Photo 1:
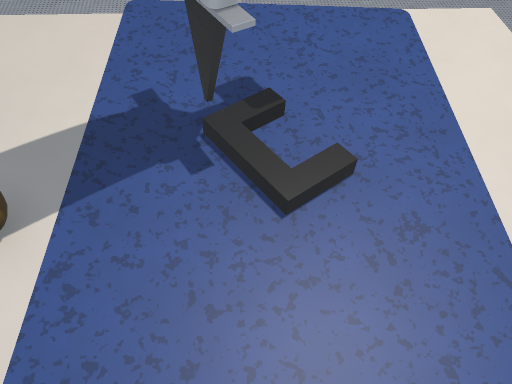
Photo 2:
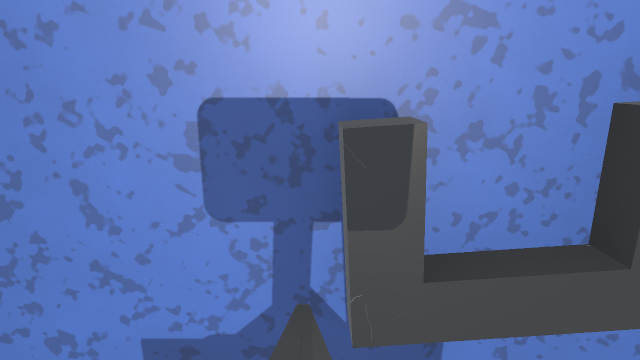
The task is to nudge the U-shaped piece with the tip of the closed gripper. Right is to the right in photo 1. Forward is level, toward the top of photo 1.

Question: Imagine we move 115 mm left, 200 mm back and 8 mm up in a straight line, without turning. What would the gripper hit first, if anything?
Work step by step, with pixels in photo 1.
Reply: Path of the gripper's tip: (208, 100) to (27, 265)
Height above the table: 21 mm to 29 mm
Nothing is in the way.
Answer: Nothing
